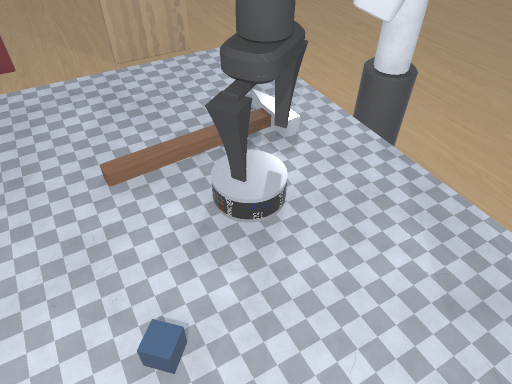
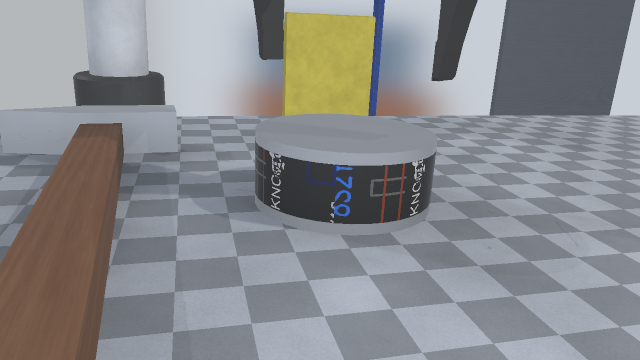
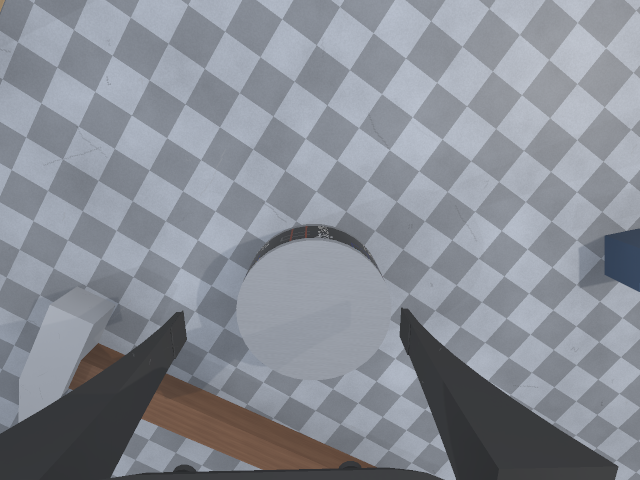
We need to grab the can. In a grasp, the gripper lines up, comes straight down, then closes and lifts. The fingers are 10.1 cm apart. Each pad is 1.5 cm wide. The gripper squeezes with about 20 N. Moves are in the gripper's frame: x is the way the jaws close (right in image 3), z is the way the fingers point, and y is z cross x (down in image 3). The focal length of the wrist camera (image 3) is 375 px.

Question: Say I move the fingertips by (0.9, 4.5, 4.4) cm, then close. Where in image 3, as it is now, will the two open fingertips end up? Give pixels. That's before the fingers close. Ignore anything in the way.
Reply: (230, 353) and (394, 351)

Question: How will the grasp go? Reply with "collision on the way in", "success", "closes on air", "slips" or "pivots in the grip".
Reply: slips
